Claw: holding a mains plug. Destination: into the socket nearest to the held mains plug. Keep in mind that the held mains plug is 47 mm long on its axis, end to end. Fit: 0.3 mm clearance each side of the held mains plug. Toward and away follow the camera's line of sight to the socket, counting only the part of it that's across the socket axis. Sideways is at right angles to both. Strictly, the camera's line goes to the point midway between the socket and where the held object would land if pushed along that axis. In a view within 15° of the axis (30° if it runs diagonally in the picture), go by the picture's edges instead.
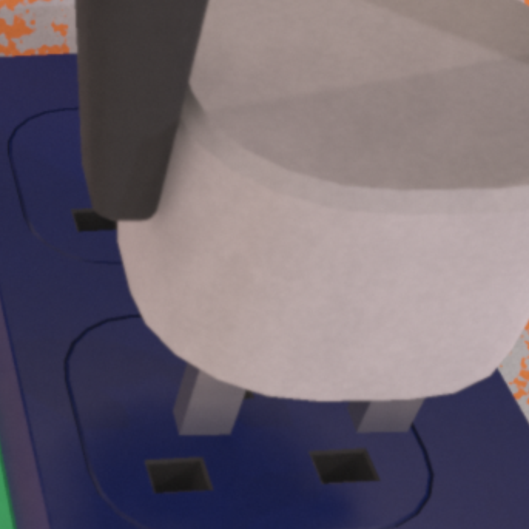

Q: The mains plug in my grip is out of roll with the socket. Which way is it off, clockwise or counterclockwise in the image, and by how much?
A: Clockwise, by 3°.
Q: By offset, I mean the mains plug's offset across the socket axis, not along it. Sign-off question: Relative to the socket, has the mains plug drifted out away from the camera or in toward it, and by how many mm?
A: Out away from the camera, 1.1 mm
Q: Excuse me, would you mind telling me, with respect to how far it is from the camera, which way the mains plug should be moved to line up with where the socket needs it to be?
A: Nearer the camera
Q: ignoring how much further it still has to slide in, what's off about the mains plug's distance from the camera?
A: it's too far
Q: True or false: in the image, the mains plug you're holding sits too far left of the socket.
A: False
